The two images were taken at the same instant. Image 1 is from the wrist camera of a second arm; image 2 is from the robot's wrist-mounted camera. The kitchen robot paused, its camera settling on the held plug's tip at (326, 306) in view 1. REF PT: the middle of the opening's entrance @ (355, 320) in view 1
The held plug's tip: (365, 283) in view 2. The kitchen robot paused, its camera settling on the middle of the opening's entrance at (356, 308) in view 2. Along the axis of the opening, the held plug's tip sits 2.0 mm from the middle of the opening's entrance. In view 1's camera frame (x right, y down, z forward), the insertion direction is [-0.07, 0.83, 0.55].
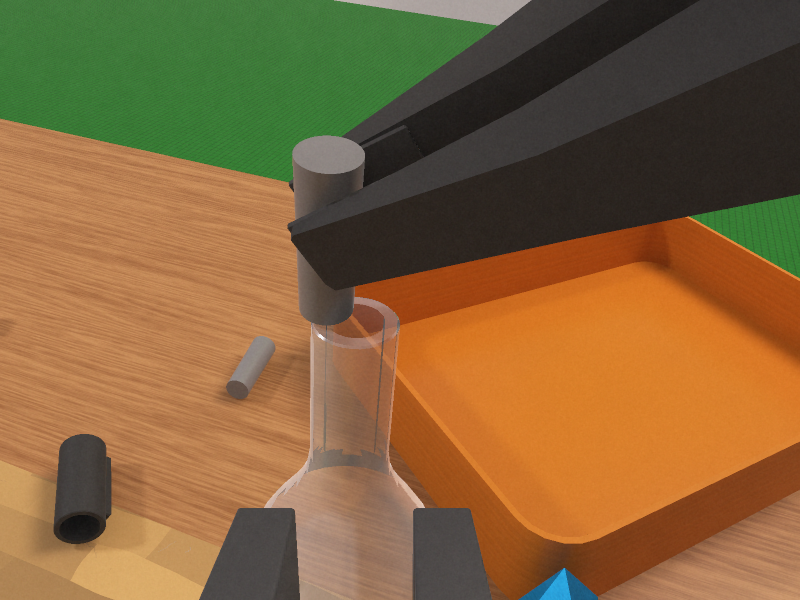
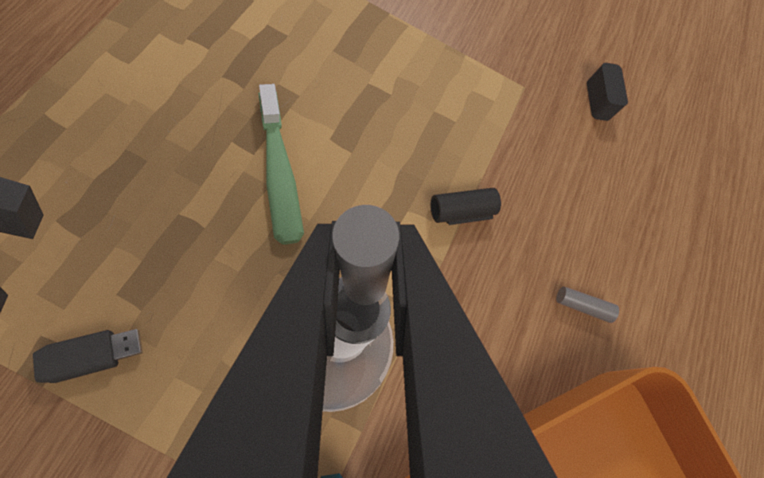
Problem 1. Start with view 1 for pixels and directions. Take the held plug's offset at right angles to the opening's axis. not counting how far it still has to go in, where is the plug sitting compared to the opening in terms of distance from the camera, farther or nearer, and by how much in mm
farther, 1.6 mm

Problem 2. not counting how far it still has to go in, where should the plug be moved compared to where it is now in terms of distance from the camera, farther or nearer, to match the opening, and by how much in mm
nearer, 1.6 mm

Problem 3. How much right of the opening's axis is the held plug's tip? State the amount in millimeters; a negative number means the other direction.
-5.8

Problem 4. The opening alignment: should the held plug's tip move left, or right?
right

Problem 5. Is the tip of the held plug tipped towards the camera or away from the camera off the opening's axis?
away

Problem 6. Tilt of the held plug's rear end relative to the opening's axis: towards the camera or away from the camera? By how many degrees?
towards, 9°
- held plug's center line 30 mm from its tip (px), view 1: (328, 176)
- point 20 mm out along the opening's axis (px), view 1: (360, 230)
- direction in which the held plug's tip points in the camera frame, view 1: [-0.08, 0.74, 0.67]
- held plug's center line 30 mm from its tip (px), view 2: (365, 243)
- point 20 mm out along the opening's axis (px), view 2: (369, 289)
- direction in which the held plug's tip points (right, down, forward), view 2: [-0.04, 0.35, 0.94]
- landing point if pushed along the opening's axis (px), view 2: (364, 285)
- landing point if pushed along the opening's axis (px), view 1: (326, 314)
